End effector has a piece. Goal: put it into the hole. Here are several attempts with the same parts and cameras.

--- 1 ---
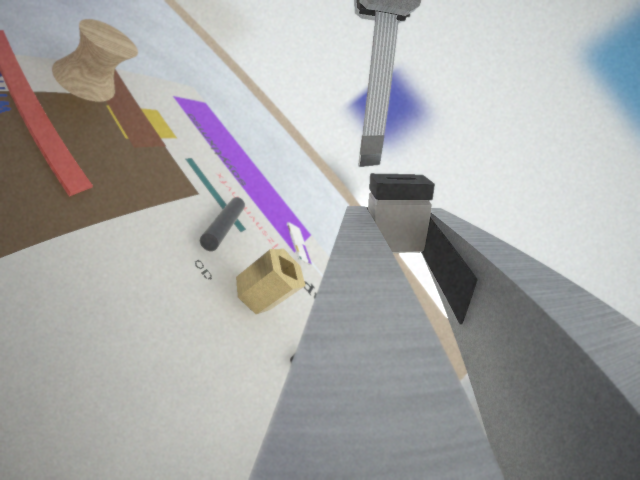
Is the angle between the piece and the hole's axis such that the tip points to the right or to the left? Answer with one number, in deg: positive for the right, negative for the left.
-5
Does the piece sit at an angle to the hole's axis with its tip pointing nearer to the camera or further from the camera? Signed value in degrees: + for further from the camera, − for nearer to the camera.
4
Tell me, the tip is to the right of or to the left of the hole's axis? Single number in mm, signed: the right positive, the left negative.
-10.4
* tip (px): (369, 165)
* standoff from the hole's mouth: 2.1 mm

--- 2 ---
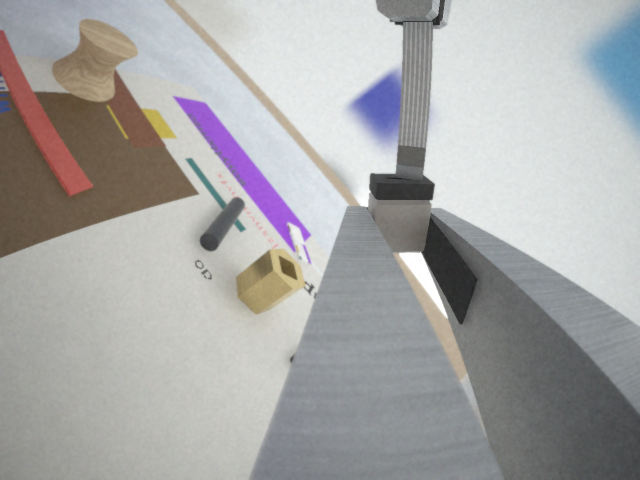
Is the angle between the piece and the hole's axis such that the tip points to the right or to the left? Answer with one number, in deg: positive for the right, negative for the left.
0
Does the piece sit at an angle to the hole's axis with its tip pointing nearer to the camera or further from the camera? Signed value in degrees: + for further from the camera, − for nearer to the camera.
0
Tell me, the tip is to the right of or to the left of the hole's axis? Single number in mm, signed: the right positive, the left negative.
2.1
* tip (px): (408, 178)
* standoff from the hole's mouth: 0.2 mm

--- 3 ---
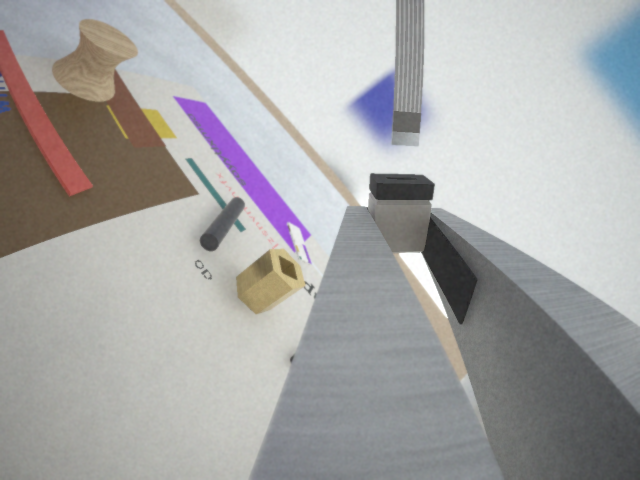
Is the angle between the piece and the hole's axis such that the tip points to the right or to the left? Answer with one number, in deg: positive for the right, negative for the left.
0
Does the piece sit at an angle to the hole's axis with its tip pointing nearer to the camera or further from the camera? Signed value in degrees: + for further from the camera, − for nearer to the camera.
0
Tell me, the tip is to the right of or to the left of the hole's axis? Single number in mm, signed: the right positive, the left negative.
0.0
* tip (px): (404, 145)
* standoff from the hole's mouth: 10.2 mm

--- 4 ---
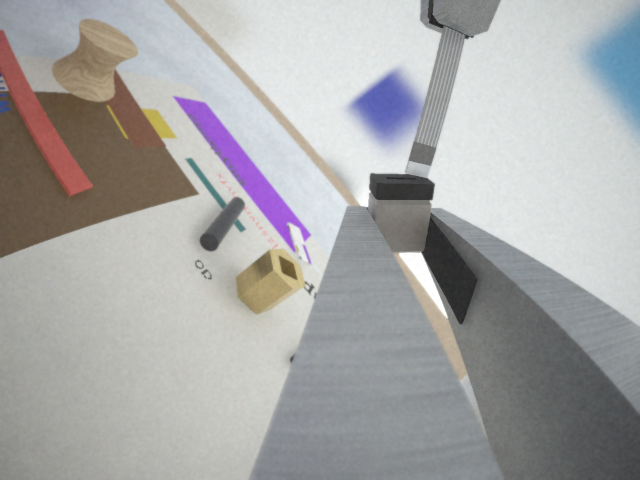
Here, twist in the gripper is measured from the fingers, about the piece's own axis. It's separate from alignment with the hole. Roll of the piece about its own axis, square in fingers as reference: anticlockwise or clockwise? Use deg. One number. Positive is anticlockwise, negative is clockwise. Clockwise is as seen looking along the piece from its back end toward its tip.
12
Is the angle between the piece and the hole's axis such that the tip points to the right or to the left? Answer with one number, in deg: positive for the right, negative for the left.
-11
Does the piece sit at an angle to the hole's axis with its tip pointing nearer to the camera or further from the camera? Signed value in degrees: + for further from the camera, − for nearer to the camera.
-5
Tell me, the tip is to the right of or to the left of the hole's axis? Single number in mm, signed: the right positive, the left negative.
4.2
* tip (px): (416, 175)
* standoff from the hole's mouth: 1.0 mm

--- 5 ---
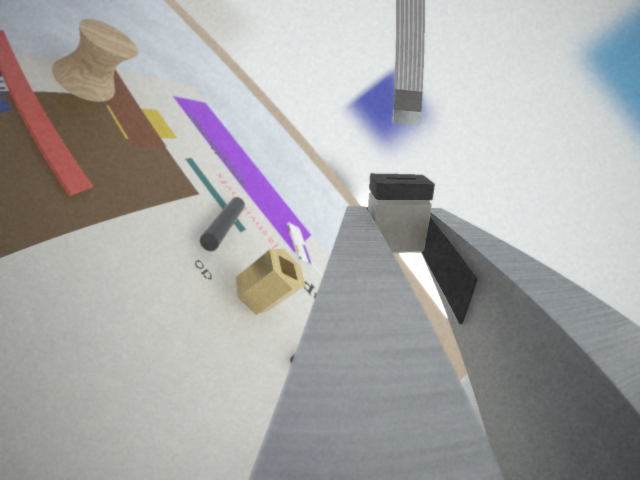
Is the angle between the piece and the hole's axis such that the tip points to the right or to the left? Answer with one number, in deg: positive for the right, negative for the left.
0
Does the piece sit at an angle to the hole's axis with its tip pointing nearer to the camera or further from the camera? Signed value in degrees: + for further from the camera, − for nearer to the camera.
0
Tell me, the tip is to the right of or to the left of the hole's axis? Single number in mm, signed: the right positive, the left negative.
0.0
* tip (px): (406, 124)
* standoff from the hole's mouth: 16.5 mm

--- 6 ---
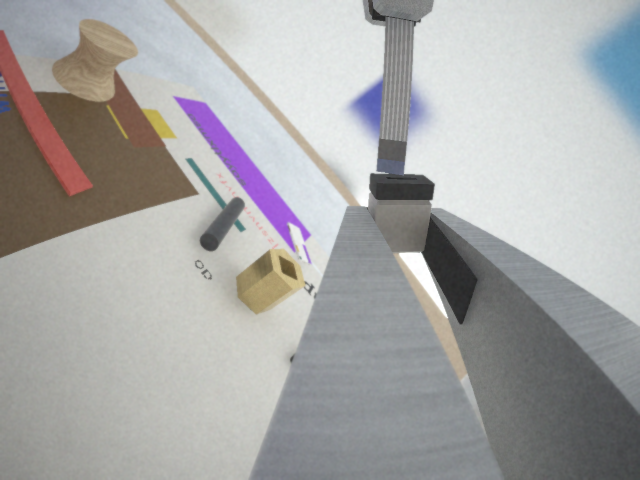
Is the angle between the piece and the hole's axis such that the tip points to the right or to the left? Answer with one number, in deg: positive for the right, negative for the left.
-1
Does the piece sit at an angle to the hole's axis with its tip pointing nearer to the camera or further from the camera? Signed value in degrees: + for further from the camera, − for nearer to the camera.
-6
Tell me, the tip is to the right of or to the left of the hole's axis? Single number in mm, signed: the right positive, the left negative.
-3.8
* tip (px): (390, 173)
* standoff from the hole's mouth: 1.5 mm

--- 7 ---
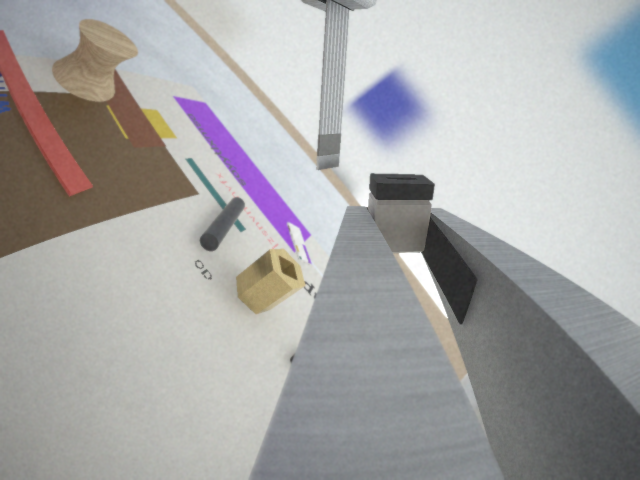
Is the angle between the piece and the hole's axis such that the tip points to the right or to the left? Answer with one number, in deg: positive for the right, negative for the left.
-3
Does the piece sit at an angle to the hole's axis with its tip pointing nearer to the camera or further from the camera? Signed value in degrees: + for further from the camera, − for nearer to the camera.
-1
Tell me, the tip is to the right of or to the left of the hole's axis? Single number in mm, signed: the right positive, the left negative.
-22.0
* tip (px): (327, 168)
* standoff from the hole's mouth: 3.0 mm

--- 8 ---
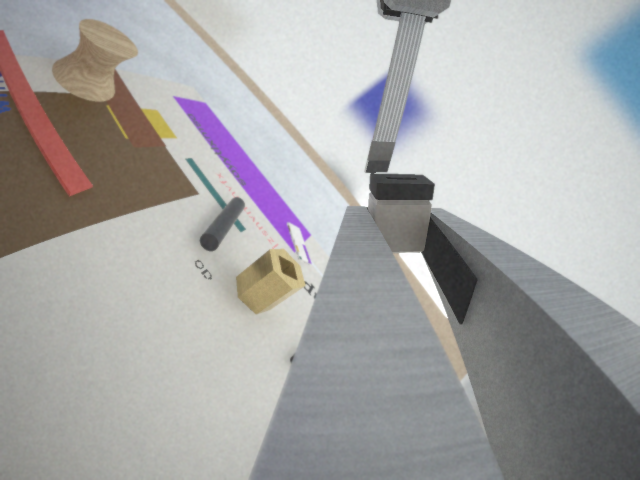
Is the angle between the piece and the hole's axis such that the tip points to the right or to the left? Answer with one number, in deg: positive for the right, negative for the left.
-11
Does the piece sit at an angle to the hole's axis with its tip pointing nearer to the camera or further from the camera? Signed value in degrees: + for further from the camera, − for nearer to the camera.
6
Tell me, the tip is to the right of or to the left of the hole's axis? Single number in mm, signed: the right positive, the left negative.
-8.0
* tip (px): (375, 172)
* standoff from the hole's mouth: 1.3 mm
